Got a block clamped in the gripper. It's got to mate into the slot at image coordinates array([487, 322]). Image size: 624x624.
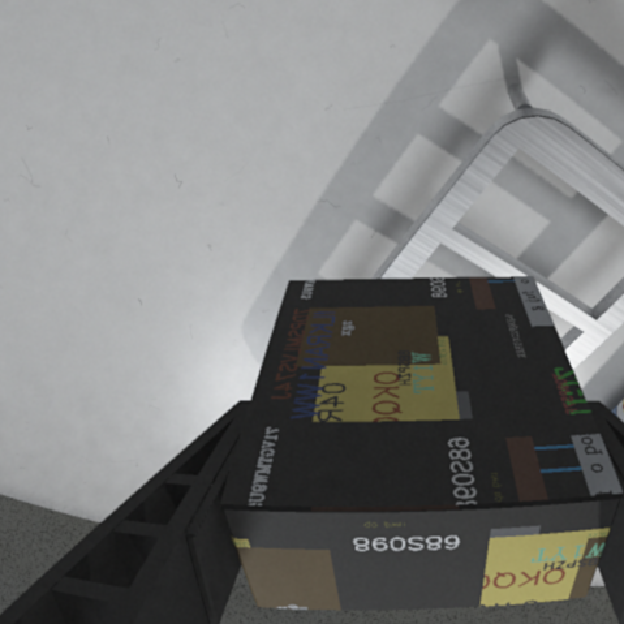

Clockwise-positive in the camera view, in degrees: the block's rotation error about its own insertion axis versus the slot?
-34°

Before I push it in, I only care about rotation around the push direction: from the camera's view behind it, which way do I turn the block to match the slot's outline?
Clockwise

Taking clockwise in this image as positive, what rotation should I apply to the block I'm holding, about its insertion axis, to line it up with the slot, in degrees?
+34°

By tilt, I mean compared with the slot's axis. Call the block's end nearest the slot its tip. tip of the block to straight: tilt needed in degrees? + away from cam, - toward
-7°

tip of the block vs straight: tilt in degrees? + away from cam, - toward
+7°

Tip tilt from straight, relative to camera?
7° away from the camera.

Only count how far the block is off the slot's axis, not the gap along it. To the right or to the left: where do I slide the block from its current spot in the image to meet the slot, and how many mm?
To the right, 21.4 mm

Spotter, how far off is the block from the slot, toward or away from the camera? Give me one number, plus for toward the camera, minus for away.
+35.1 mm

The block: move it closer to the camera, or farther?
Farther

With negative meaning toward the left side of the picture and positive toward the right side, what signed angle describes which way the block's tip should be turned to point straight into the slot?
+3°

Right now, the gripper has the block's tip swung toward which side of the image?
Left
